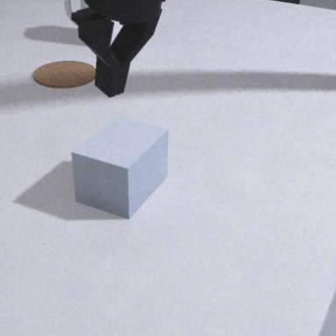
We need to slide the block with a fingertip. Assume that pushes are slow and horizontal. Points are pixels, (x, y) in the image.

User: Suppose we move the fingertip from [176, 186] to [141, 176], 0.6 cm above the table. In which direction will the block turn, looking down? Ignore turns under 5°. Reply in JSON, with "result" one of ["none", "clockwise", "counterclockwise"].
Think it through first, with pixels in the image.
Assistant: In the image, it goes mostly left.
The center of mass is at [122, 165]. Projected to the push's height, it's at [122, 183].
The push's line passes above the center of mass.
Pushing left, above the center of mass, turns it counterclockwise.
Answer: {"result": "counterclockwise"}
